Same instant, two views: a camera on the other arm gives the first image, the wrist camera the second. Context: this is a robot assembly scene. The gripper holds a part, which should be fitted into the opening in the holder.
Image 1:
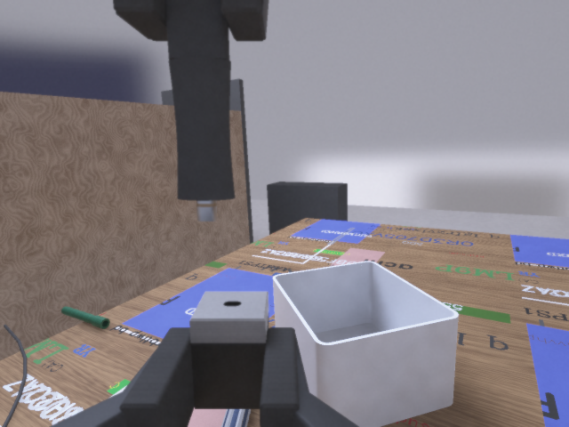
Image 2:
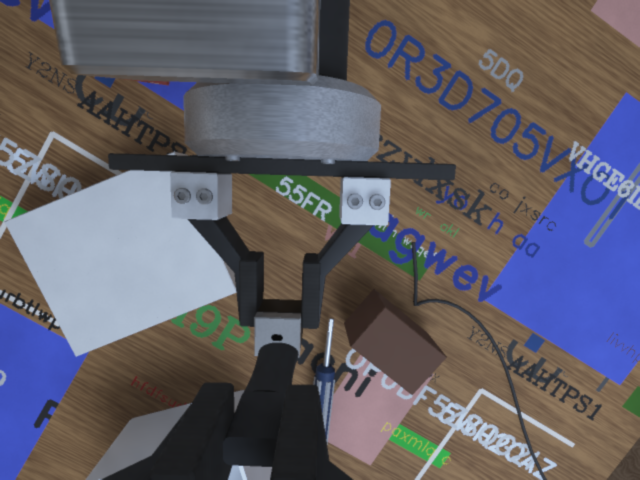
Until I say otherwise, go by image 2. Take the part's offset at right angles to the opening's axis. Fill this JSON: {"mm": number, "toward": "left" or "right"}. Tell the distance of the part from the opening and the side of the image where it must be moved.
{"mm": 2, "toward": "left"}
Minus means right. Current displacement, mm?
-2 mm
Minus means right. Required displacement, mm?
2 mm
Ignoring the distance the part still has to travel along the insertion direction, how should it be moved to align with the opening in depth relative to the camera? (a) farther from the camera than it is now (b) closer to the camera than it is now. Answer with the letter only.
a
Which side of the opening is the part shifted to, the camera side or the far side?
The camera side, 7 mm.
